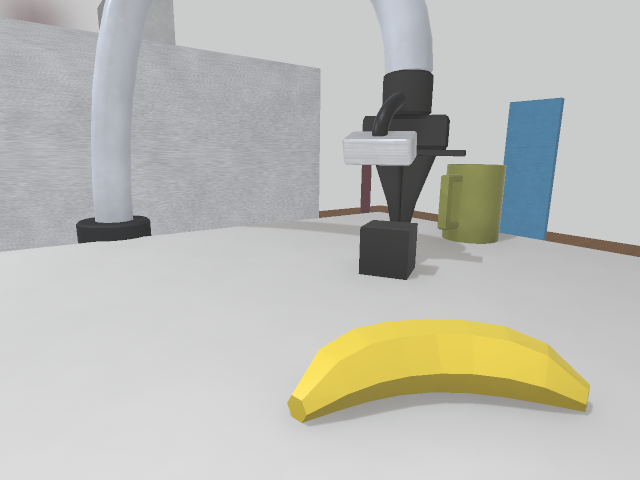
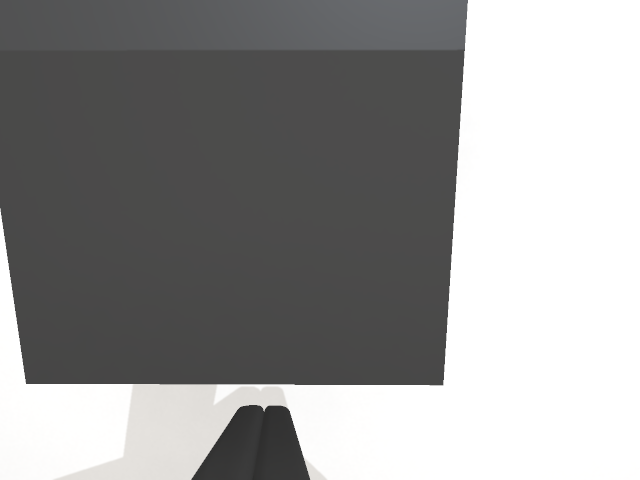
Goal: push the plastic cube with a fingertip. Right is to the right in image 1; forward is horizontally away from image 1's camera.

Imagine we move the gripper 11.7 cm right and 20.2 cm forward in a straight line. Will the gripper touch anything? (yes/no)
yes
